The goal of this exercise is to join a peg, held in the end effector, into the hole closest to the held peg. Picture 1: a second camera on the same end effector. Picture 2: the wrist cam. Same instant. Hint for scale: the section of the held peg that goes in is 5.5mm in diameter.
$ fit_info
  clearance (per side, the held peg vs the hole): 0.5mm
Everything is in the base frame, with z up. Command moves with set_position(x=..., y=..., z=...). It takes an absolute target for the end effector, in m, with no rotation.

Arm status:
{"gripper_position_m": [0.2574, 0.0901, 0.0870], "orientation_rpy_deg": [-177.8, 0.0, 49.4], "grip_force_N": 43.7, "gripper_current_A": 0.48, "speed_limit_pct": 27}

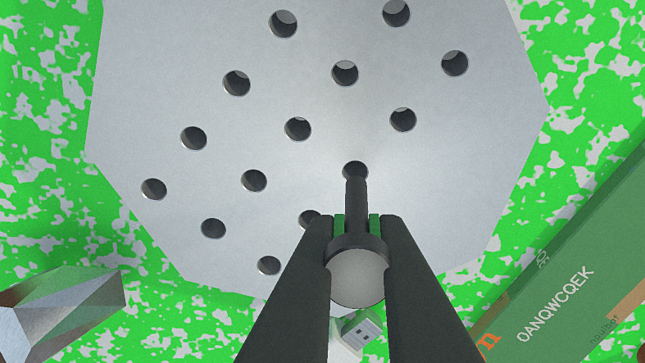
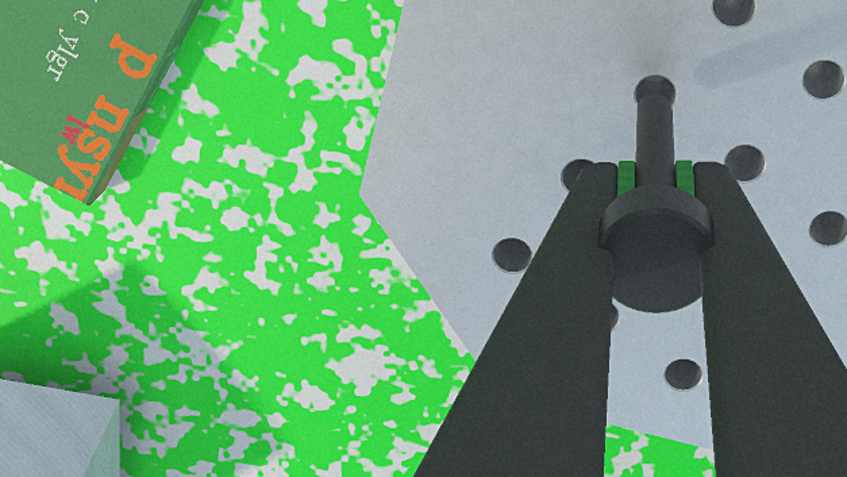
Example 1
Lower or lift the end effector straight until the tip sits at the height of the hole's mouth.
set_position(x=0.2574, y=0.0901, z=0.0806)

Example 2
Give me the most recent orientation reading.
[-177.8, 0.0, 49.4]
